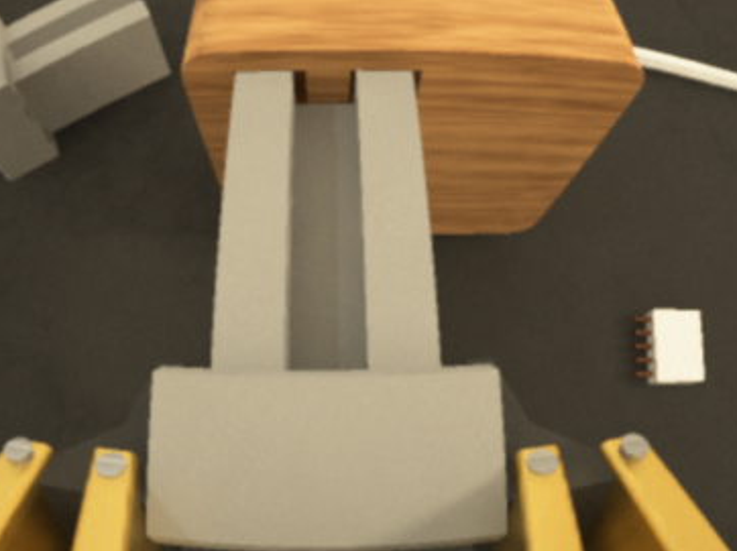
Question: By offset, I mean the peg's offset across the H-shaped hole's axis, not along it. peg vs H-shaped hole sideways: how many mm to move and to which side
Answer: 1 mm, right
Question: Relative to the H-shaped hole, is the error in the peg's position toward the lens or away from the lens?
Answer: Toward the lens
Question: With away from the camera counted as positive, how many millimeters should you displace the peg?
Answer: 4 mm
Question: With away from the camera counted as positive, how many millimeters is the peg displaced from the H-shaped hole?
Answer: -4 mm
